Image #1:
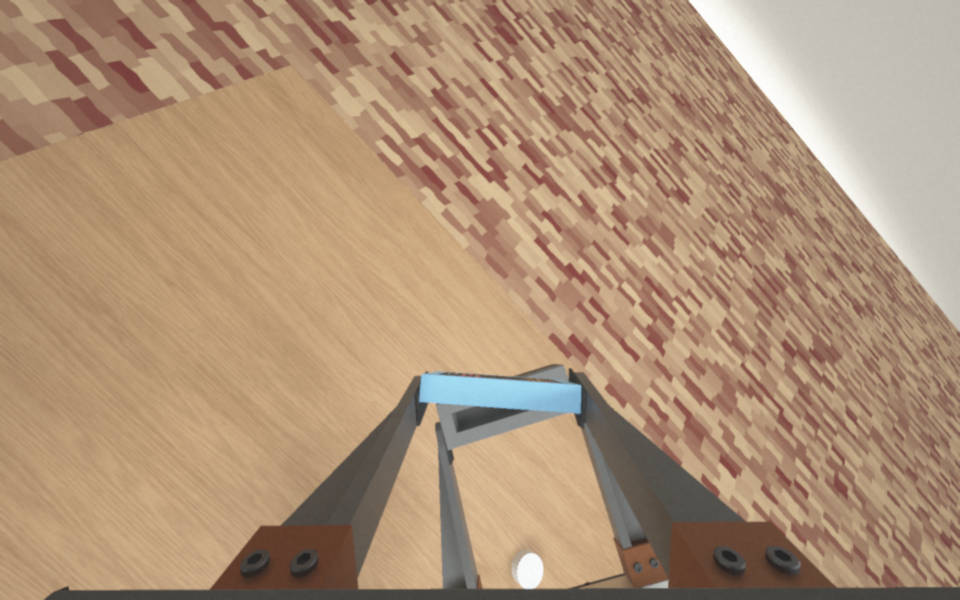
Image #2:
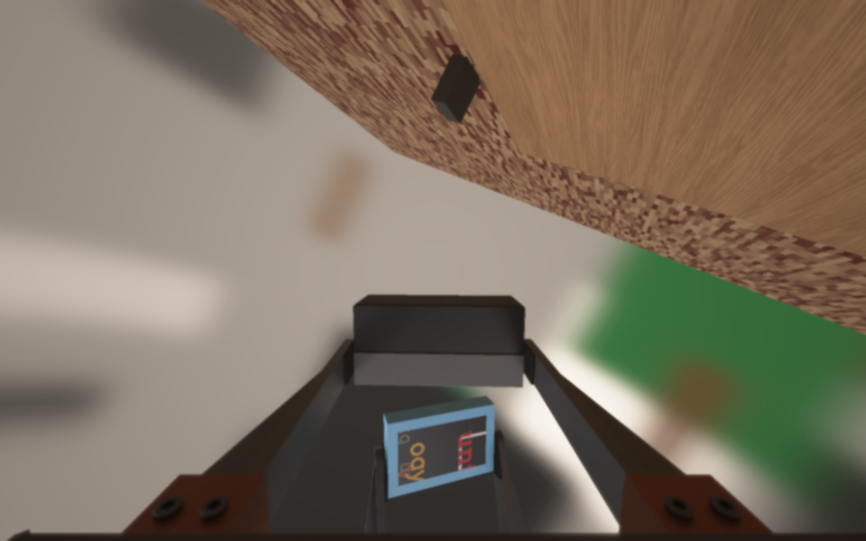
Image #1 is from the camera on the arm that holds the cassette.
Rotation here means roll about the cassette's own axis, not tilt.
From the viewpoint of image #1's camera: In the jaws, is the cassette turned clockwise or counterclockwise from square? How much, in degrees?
5 degrees clockwise
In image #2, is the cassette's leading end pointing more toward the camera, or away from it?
toward
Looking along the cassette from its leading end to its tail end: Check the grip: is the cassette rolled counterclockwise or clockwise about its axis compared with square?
counterclockwise
